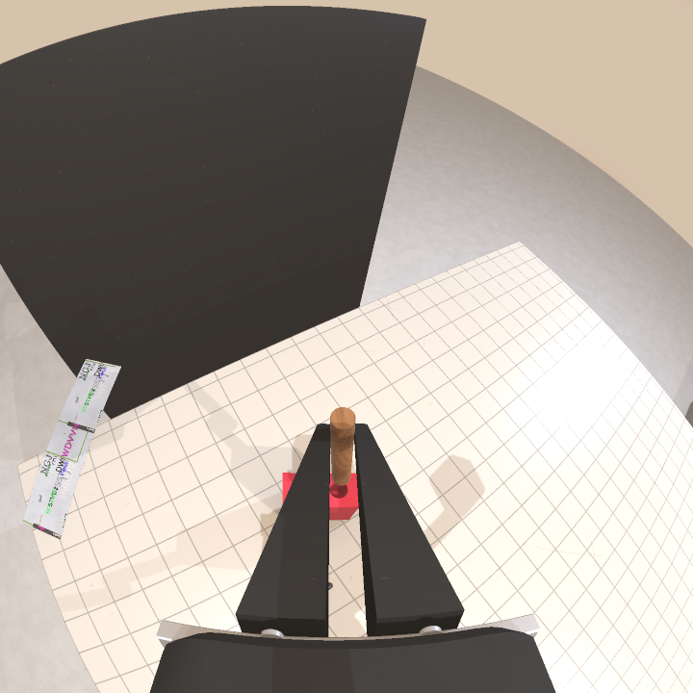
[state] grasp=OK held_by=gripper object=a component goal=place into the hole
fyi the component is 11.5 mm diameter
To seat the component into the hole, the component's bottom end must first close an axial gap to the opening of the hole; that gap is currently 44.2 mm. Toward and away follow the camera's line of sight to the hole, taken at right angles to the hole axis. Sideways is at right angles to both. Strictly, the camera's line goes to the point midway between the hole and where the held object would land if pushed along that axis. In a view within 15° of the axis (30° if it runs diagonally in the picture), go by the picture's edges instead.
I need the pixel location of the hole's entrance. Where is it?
[338, 489]
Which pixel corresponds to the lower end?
[341, 476]
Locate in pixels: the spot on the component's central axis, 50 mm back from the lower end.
[342, 439]
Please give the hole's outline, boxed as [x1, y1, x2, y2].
[329, 481, 347, 498]
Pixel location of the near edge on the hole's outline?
[335, 497]
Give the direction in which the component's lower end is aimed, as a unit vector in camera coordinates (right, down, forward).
[-0.02, 0.66, 0.75]
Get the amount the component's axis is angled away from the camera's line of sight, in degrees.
22°
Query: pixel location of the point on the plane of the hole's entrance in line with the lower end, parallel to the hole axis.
[333, 493]
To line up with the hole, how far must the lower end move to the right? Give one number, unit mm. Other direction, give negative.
2.0
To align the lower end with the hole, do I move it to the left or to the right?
right
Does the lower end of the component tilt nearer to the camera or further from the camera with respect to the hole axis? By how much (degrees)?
nearer, 2°
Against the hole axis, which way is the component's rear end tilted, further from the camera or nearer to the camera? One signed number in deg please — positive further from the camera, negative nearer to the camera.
2
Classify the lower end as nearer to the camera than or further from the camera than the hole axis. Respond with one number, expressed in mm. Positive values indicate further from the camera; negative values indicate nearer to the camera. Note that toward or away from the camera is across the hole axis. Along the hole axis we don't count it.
-4.4
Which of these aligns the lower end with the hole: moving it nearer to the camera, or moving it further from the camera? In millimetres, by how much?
further, 4.4 mm
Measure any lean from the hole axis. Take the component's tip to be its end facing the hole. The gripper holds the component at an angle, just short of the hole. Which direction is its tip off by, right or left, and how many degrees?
Right, 8 degrees
